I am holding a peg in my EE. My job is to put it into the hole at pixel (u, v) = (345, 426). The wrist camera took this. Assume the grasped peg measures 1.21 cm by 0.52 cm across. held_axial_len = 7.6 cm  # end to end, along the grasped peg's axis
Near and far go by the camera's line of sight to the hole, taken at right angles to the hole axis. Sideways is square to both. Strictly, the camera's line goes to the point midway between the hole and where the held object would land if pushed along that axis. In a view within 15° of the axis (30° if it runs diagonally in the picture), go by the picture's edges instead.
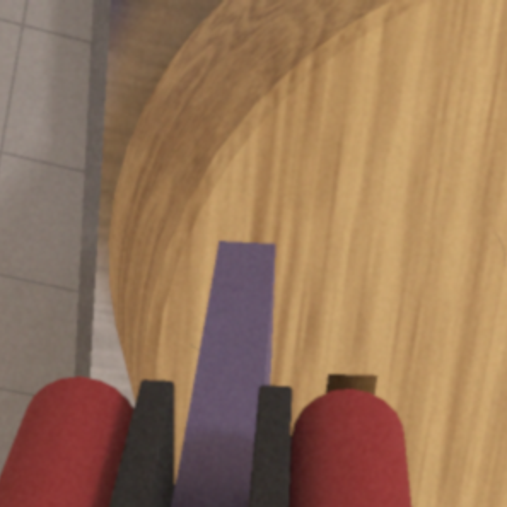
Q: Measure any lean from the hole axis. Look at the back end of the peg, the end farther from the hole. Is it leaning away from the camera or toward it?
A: Toward it
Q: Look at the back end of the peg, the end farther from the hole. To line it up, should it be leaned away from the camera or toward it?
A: Away
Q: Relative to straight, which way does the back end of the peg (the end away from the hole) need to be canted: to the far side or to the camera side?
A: Far side
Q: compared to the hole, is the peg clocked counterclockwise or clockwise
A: counterclockwise
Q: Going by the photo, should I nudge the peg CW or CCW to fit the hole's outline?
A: Nudge it 4° CW.
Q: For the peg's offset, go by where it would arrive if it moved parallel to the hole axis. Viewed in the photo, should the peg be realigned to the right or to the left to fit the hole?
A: Right
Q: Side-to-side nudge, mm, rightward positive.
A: 3.6 mm
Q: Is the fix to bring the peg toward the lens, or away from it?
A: Away from the lens, 25.6 mm.
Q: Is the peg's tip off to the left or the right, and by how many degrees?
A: The right, 11°
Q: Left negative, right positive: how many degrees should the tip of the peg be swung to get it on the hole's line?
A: -11°
